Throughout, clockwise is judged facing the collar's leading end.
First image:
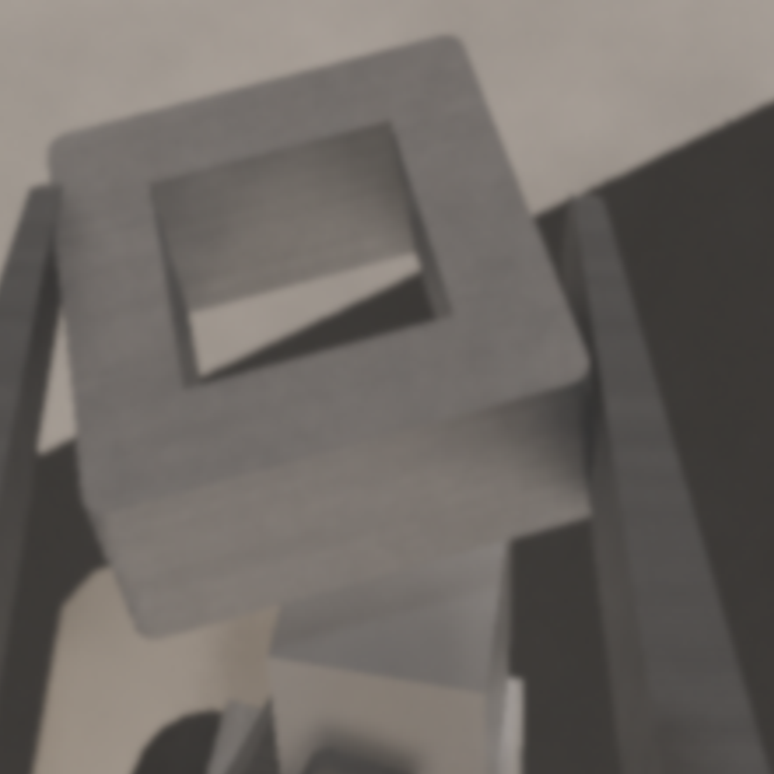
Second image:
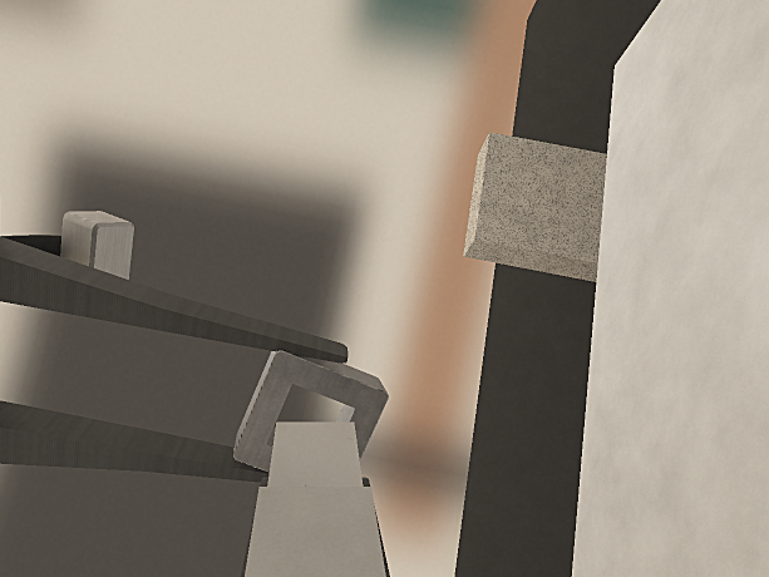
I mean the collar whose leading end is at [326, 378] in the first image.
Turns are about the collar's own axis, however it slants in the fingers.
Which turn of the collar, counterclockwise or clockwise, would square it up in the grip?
Counterclockwise

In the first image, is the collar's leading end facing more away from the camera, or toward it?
Away

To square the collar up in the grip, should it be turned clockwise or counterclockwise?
Counterclockwise
